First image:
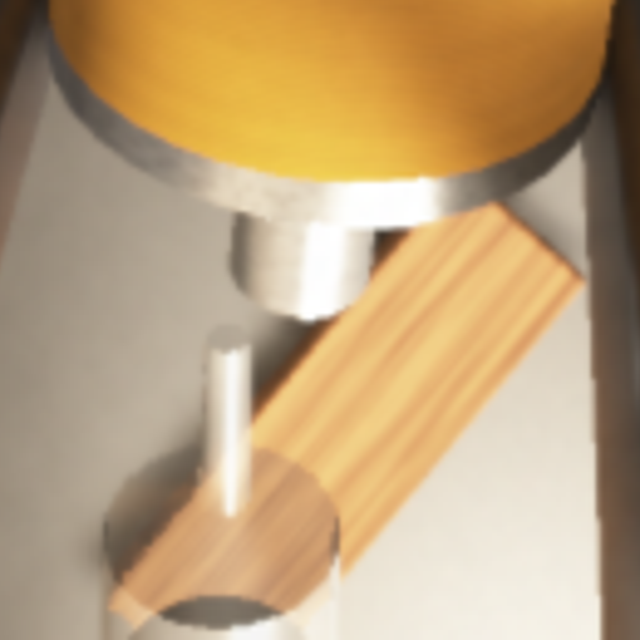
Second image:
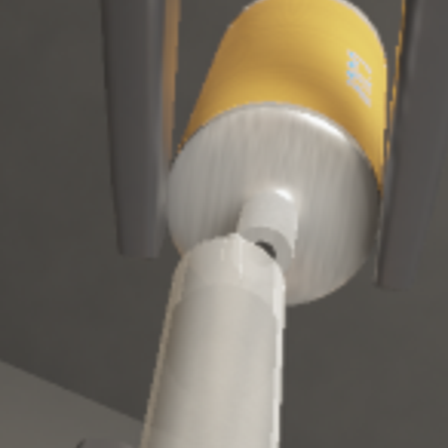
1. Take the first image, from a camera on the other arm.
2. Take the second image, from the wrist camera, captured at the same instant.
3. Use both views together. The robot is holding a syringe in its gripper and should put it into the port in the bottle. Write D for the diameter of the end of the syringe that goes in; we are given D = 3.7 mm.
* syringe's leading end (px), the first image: (227, 338)
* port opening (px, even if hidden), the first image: (299, 267)
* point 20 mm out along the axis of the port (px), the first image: (273, 509)
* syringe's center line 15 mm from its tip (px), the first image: (222, 522)
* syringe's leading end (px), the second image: (234, 241)
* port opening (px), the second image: (261, 254)
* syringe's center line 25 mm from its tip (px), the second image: (224, 319)
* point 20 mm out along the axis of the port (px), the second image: (249, 313)
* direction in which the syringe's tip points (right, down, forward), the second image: [0.06, -0.31, 0.95]
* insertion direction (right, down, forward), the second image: [0.12, -0.30, 0.95]
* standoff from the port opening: 3.6 mm
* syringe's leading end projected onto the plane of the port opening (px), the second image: (236, 231)
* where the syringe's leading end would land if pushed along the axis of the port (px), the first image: (231, 293)

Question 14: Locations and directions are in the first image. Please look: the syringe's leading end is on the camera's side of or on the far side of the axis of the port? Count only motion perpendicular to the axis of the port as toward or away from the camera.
camera's side

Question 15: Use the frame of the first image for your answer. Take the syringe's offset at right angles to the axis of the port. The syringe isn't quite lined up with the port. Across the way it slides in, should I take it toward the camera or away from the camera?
away

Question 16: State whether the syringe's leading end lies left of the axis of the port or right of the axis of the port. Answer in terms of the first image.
left

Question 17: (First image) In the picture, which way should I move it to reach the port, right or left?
right

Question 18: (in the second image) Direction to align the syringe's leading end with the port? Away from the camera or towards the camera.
away
